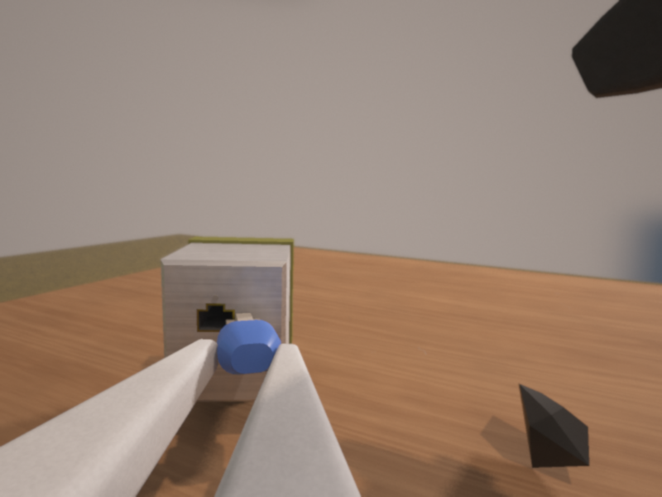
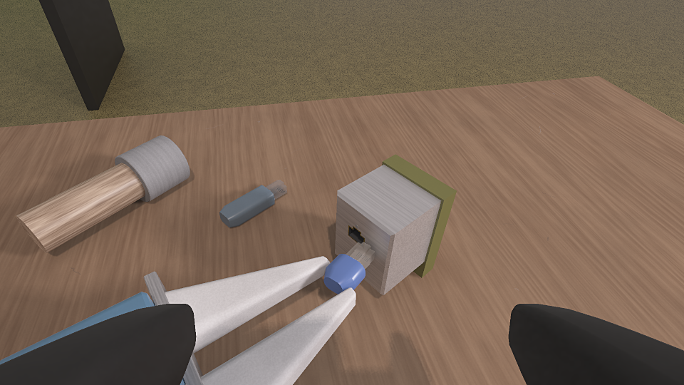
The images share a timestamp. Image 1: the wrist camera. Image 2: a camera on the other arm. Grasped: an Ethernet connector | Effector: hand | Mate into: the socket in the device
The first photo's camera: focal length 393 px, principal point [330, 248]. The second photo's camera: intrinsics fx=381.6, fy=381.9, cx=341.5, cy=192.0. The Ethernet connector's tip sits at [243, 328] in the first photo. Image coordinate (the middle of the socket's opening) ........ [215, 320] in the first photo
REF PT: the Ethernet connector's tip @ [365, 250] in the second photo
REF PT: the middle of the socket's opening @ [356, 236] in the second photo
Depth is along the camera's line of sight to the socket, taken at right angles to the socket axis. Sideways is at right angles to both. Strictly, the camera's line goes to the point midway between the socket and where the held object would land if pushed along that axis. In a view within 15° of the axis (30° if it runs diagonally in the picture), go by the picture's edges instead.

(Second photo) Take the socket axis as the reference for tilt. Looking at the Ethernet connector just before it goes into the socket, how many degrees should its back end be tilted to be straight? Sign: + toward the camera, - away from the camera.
-11.3°

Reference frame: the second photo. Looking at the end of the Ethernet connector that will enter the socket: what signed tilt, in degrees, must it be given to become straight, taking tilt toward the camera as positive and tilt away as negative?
11.3°

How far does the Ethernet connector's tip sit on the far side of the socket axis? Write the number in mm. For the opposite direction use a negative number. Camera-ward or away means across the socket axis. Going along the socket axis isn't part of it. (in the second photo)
-3
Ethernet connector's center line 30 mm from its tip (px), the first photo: [251, 355]
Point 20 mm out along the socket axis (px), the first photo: [201, 342]
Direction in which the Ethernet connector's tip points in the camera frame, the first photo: [-0.29, -0.07, 0.95]
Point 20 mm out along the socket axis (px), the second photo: [330, 254]
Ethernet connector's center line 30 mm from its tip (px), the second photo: [335, 283]
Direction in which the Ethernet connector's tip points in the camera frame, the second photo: [0.56, -0.45, 0.69]
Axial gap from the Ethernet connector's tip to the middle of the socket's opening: 2 mm
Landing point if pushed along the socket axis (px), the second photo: [368, 249]
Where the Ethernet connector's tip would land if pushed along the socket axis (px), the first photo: [243, 326]

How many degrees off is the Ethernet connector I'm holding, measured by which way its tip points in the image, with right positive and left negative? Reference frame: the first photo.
-9.0°

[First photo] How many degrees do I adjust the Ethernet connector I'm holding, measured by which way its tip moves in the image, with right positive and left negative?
9.0°
